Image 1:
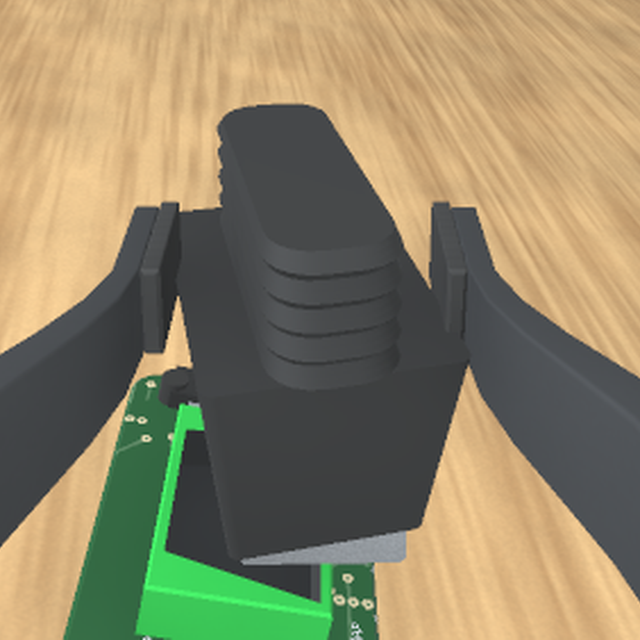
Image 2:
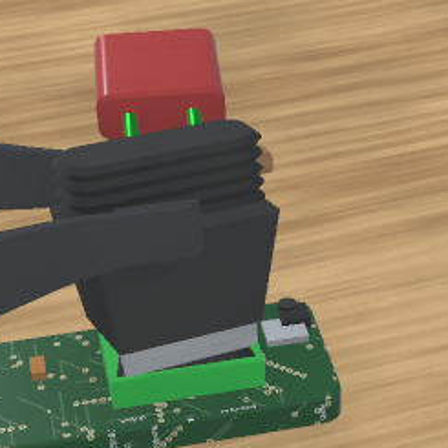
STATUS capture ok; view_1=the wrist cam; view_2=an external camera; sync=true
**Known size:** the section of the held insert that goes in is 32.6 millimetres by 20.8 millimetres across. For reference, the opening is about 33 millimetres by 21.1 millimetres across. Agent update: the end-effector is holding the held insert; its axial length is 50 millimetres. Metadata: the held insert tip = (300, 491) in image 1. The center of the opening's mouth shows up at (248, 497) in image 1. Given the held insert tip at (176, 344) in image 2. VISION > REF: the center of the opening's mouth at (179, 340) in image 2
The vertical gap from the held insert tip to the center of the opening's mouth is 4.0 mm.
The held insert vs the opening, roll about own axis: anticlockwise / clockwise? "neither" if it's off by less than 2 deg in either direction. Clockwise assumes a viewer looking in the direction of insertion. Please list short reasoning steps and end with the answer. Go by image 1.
Across its tip, its midline runs from (230, 502) to (367, 480)
Matched to the opening, that would run from (230, 491) to (370, 491)
So it's rolled about 13° anticlockwise
Final answer: Anticlockwise
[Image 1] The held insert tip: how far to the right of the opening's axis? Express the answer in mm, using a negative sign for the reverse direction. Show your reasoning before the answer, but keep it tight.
Tip at (300, 491), opening at (248, 497)
Gap along the axis ≈ 4.0 mm
Pushed straight in, it lands at (294, 513)
Its miss has a component of 48.9 px to the right
Scale that way ≈ 7.01 px/mm
Offset = 48.9 / 7.01 = 7.0 mm
Final answer: +7.0
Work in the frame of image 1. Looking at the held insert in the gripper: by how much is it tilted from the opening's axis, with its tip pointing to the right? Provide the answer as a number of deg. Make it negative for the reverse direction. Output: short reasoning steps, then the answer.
Tip at (300, 491)
50 mm back along its center line: (298, 166)
If it were straight, that would be at (377, 175)
The difference has a component of 78.8 px to the left
At about 7.98 px/mm, that's 78.8 / 7.98 = 9.9 mm
Its rear end leans asin(9.9 / 50) = 11° that way, so its tip points to the right
Final answer: +11
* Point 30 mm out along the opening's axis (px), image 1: (288, 320)
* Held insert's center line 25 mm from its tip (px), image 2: (167, 246)
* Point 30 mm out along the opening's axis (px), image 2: (171, 235)
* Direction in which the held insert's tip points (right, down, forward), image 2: [0.04, 0.92, 0.40]
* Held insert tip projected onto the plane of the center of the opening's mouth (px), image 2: (177, 358)
